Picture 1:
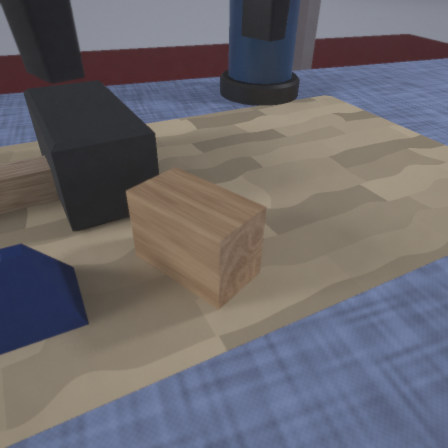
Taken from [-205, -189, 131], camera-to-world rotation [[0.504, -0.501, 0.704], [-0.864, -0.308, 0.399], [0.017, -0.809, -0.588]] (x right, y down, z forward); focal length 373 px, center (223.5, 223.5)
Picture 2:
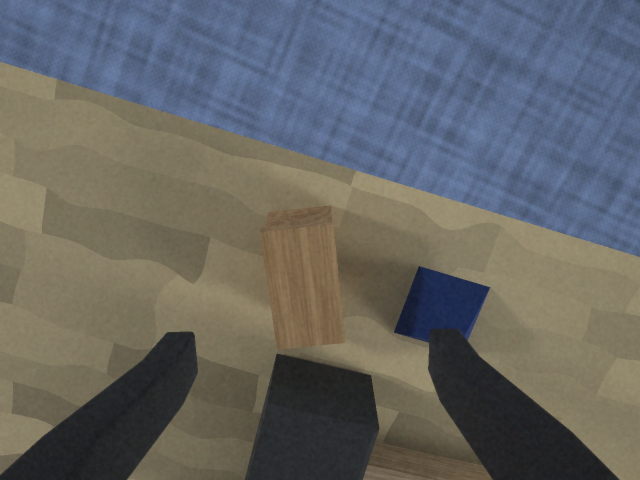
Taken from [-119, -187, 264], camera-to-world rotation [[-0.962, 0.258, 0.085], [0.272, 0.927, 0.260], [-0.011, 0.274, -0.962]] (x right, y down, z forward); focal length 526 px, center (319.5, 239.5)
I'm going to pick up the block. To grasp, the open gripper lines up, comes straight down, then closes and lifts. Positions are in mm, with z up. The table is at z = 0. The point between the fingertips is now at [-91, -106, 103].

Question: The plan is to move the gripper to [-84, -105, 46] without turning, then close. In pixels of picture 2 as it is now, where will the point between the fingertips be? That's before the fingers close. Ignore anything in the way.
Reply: [300, 296]

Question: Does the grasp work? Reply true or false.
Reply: false
